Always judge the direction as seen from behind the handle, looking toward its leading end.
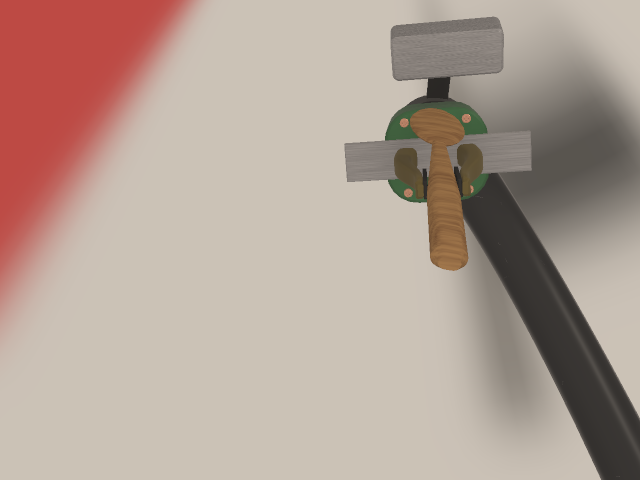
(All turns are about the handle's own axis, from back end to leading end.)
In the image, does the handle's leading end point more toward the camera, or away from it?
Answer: toward

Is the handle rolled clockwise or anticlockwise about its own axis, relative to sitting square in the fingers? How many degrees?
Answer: anticlockwise, 14.4 degrees

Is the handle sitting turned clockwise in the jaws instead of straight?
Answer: no
